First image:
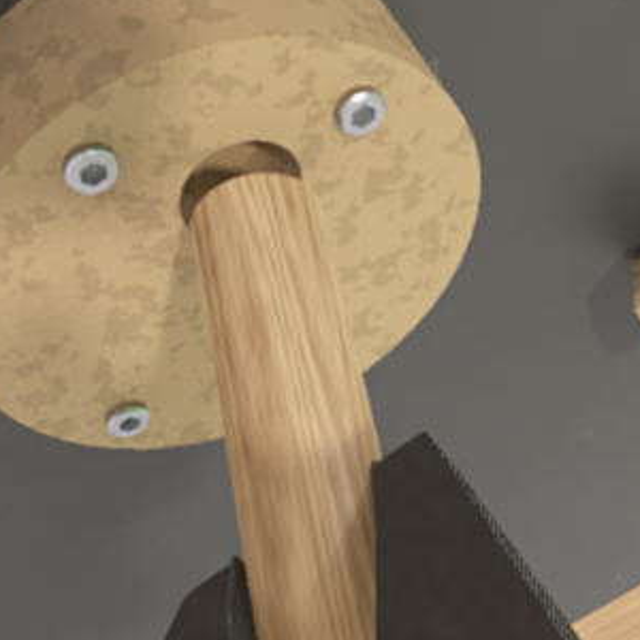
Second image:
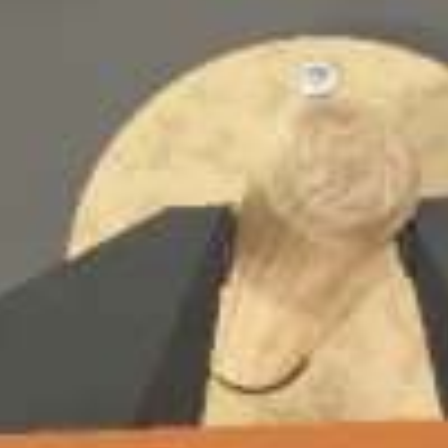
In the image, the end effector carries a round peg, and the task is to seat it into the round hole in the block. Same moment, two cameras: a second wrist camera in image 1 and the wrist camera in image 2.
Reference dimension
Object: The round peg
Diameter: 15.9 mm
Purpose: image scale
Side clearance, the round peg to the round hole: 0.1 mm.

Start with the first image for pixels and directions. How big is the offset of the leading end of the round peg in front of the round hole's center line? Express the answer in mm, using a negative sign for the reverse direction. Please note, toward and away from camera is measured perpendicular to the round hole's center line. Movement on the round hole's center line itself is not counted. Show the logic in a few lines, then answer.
The first image: tip at (253, 206), round hole at (241, 192)
The second image: tip at (249, 333), round hole at (256, 338)
Let g be the gap along the axis, d the offset away from the first image's camera, and s the offset to the right in the first image
s ≈ 0.6 mm
In the first image it looks 2.2 mm out along the axis: 0.71 g + 0.7 d = 2.2
In the second image it looks 0.8 mm out along the axis: 0.28 g + 0.86 d + 0.42 s = 0.8
Solving: g = 3.6 mm, d = -0.5 mm
Answer: 0.5

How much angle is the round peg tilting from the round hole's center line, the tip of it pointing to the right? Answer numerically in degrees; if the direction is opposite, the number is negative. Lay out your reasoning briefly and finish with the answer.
Tip at (253, 206)
50 mm back along its center line: (331, 587)
If it were straight, that would be at (423, 543)
The difference has a component of 103.0 px to the left
At about 10.18 px/mm, that's 103.0 / 10.18 = 10.1 mm
Its rear end leans asin(10.1 / 50) = 12° that way, so its tip points to the right
Answer: 12

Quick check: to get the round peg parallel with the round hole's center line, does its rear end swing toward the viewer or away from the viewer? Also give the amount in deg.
Toward, 2 degrees
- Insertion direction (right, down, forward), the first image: [-0.36, -0.73, 0.57]
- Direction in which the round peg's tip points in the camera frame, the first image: [-0.18, -0.83, 0.53]
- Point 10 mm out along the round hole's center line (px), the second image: (252, 317)
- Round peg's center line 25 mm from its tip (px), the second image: (280, 279)
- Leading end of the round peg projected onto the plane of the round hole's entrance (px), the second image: (251, 340)
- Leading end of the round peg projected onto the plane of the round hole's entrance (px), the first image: (244, 187)

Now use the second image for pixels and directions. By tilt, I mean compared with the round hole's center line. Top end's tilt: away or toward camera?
toward
